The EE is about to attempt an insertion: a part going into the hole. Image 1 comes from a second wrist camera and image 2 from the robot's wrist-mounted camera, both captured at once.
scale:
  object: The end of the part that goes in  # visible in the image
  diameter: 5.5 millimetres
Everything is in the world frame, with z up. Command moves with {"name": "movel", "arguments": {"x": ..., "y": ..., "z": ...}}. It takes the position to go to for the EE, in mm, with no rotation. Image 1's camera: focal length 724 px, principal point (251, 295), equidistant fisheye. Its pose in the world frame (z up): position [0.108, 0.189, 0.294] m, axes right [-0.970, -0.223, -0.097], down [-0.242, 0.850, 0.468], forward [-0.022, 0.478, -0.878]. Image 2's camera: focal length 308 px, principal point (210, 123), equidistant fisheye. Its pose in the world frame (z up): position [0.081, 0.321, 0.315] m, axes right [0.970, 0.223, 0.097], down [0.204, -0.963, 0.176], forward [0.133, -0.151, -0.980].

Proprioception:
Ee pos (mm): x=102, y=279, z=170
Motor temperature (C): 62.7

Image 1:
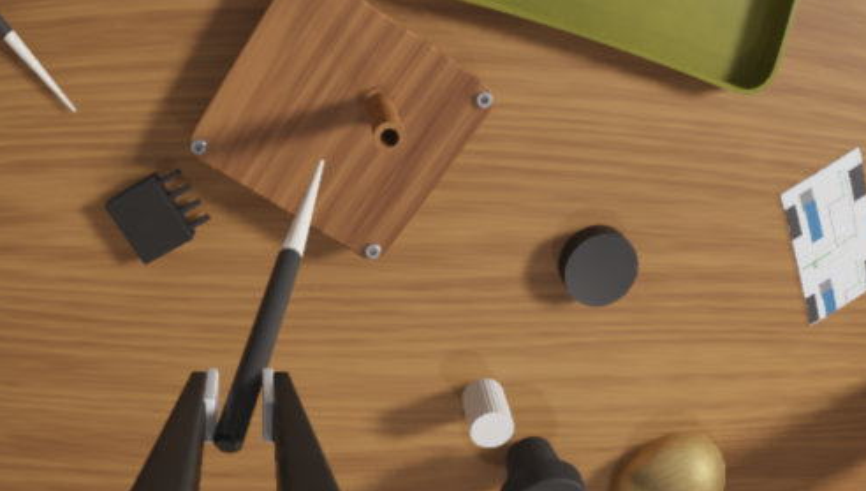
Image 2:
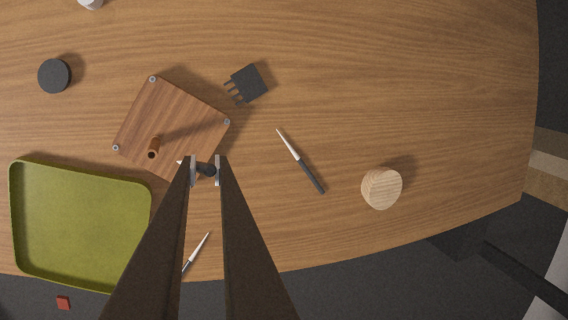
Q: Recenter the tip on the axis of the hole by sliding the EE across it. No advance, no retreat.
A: {"name": "movel", "arguments": {"x": 81, "y": 272, "z": 170}}
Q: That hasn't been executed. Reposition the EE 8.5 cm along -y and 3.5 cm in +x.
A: {"name": "movel", "arguments": {"x": 137, "y": 194, "z": 170}}
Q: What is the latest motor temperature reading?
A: 62.7 C
